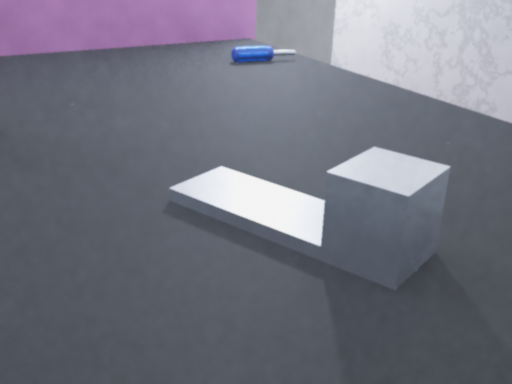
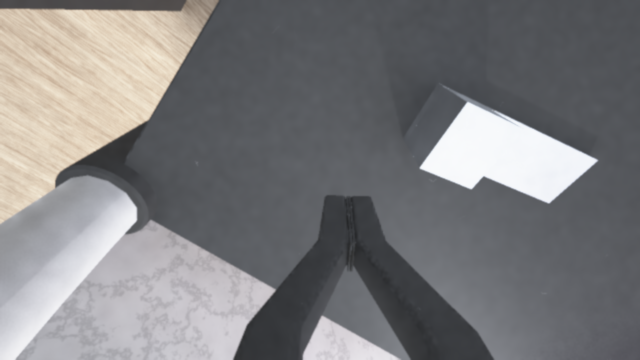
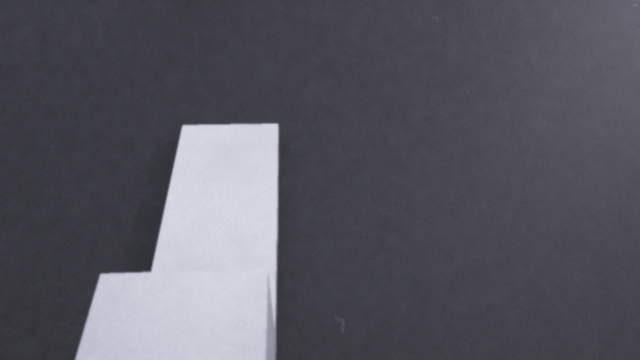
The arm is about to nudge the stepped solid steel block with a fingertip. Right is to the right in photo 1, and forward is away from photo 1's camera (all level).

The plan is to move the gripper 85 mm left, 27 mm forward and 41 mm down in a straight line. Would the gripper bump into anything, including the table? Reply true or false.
false
